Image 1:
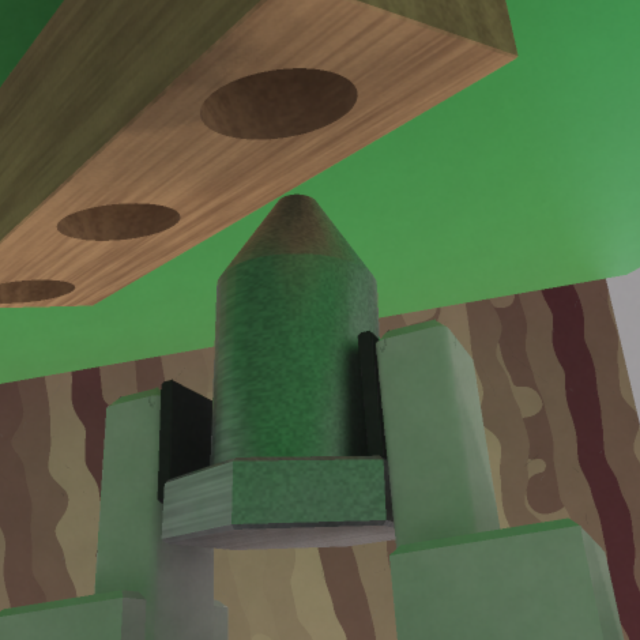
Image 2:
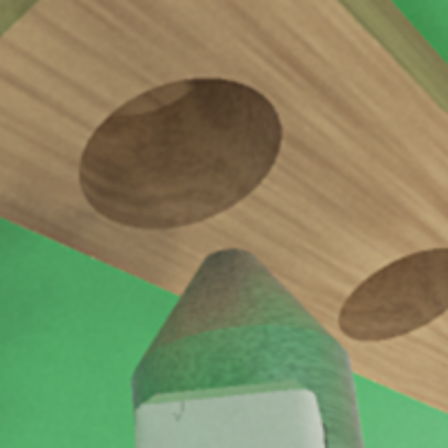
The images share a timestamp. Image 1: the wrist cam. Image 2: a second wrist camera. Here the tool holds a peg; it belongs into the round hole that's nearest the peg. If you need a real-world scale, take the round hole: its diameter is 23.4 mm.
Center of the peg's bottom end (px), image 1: (297, 204)
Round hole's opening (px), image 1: (280, 107)
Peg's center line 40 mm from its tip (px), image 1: (299, 482)
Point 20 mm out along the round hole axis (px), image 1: (302, 236)
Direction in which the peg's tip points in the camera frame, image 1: [-0.05, -0.93, 0.36]
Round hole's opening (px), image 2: (183, 159)
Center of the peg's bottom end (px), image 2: (229, 263)
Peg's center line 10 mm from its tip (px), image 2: (239, 347)
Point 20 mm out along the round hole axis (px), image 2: (245, 299)
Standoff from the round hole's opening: 15 mm
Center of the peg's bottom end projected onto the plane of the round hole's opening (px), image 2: (184, 159)
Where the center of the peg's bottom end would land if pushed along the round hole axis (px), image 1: (280, 107)
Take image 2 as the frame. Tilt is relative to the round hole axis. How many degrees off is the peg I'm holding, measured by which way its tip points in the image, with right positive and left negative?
15°
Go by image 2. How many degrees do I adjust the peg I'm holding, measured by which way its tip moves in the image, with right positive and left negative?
-15°
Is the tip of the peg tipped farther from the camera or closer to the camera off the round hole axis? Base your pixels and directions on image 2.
Closer
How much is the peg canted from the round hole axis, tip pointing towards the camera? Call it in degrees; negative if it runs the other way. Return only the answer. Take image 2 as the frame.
3
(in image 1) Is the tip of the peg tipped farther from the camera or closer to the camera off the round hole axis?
Farther
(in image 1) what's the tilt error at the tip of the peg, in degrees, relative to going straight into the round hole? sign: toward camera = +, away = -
-12°
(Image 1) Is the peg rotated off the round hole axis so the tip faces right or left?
Right
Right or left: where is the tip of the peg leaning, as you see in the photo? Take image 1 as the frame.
right
